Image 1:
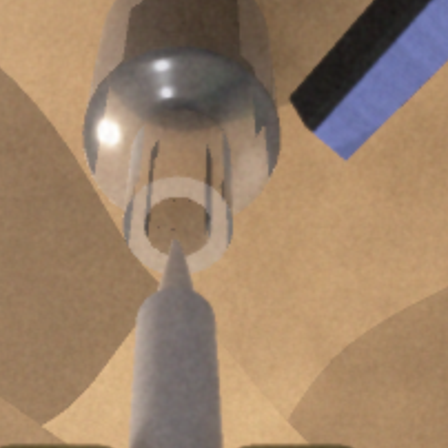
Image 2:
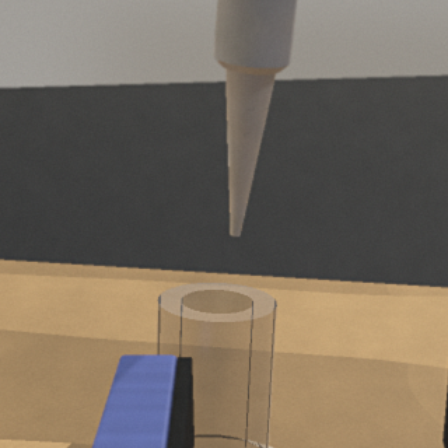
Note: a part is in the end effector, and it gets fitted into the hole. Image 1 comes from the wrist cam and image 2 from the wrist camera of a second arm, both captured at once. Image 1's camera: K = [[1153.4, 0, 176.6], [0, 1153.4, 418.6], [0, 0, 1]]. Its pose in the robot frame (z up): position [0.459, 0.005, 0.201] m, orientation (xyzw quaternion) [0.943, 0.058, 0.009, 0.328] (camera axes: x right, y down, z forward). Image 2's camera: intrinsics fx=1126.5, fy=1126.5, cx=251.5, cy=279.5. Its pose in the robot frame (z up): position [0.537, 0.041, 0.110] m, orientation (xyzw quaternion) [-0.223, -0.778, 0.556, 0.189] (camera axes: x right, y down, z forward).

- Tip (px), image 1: (176, 243)
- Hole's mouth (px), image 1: (178, 227)
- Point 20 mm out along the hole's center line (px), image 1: (174, 308)
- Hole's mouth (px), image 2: (217, 301)
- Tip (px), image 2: (235, 234)
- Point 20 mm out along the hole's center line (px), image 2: (223, 143)
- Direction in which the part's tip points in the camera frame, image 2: [-0.09, 0.92, 0.39]
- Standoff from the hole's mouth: 9 mm
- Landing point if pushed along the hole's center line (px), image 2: (232, 307)
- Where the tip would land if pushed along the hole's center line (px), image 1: (177, 208)
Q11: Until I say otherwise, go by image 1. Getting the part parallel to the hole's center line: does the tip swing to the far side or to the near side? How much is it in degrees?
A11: 6° to the near side
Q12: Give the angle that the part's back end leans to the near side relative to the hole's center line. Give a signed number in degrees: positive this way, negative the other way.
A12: 6
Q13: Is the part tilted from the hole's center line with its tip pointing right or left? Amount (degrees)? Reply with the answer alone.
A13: 1° left
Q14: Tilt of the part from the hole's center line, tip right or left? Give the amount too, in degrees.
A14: 1° left
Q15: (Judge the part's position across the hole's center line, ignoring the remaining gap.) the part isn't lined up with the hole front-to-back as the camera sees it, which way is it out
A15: forward, toward the camera
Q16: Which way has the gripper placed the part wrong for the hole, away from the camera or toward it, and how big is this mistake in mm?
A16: Toward the camera, 3 mm.
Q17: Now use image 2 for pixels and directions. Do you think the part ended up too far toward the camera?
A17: Yes
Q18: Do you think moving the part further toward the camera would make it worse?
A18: Yes
